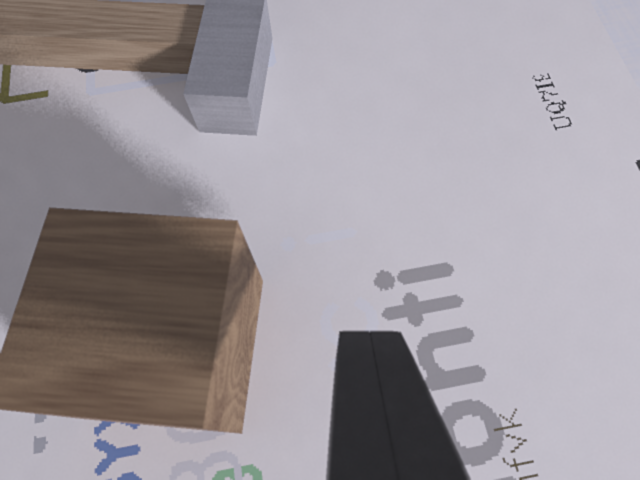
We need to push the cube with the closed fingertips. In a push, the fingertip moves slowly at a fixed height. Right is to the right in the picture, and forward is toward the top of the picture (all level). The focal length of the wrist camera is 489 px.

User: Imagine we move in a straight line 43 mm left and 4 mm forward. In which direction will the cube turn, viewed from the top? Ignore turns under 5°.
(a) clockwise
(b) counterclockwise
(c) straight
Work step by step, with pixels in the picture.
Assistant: The push goes from (369, 338) to (186, 322).
In the picture, it goes mostly left.
The center of mass is at (153, 330). Projected to the push's height, it's at (136, 319).
The push's line passes through the center of mass.
Pushing left, through the center of mass, slides it with almost no turn.
Answer: c

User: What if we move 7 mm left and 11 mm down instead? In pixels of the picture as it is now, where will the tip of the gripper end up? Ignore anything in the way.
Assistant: (338, 346)

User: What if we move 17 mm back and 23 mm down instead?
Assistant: (365, 420)

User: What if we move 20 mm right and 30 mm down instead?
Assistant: (430, 359)

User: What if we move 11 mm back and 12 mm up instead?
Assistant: (375, 378)

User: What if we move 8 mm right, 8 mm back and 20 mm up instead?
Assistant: (419, 357)

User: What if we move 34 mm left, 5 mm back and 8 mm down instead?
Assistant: (228, 366)
